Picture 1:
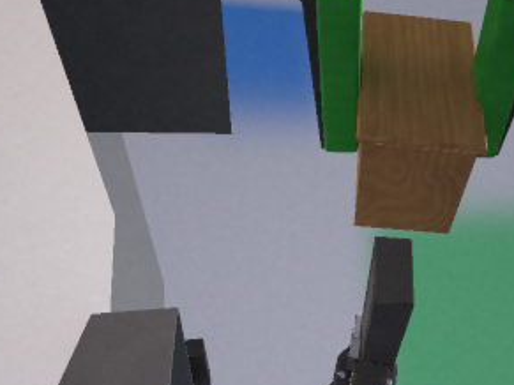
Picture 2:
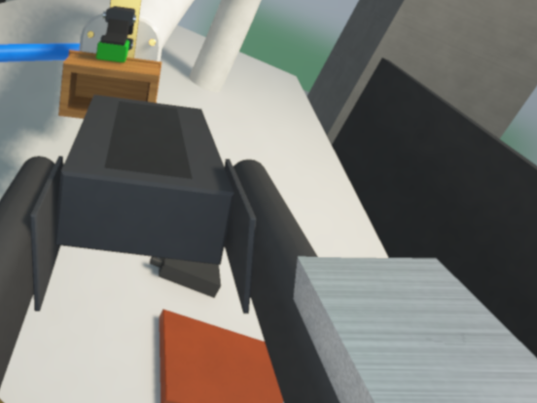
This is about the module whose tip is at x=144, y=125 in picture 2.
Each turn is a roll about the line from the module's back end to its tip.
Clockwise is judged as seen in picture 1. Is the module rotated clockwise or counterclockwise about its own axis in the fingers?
Counterclockwise
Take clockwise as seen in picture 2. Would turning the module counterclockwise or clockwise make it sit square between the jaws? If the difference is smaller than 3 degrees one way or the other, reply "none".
Counterclockwise
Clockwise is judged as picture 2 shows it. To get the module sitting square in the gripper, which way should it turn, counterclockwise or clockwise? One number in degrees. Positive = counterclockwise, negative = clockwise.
6.8
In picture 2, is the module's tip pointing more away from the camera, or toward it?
Away
